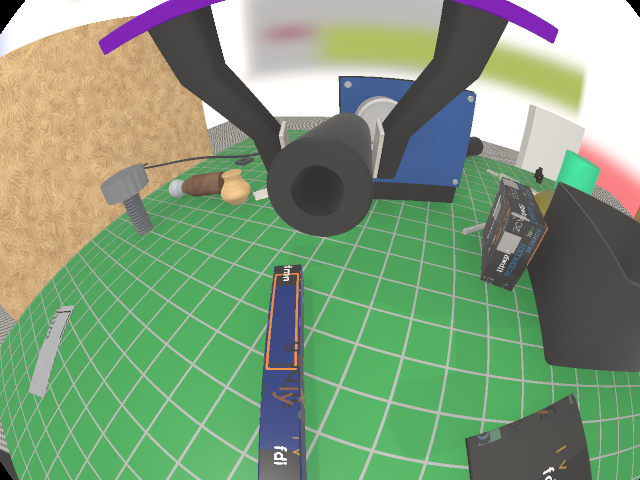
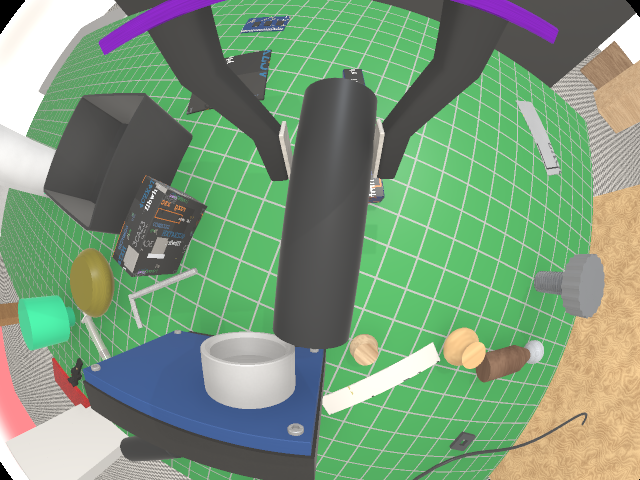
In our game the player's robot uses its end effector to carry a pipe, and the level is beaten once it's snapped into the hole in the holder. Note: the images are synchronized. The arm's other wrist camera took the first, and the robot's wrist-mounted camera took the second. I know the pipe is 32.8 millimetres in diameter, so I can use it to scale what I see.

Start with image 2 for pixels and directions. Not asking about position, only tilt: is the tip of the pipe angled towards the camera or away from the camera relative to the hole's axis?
away
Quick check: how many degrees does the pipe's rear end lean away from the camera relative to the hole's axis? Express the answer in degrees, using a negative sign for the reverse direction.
-6.3
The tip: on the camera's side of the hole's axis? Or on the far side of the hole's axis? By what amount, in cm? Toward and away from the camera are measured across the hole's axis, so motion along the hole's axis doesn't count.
0.0 cm
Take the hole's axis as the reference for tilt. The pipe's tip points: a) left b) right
a
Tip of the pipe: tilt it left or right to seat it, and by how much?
Right by 4.4°
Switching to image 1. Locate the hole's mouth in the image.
(384, 126)
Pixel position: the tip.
(346, 135)
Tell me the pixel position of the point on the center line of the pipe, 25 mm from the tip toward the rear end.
(343, 142)
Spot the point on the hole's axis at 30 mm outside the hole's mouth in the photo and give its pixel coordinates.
(392, 136)
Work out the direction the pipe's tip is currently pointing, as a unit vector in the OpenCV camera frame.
[0.16, -0.58, 0.80]
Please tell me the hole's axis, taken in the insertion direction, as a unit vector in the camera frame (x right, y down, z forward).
[0.06, -0.65, 0.75]
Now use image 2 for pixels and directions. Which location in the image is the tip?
(311, 331)
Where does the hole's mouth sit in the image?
(247, 345)
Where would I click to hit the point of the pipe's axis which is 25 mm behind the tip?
(317, 275)
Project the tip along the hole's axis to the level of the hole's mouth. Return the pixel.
(310, 346)
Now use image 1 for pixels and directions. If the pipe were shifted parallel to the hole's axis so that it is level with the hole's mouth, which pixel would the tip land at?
(346, 133)
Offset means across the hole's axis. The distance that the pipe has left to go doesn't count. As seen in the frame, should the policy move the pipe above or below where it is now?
Above
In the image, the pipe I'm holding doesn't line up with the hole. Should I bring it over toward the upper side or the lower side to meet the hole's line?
upper
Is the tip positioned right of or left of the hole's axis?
left
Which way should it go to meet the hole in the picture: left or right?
Right
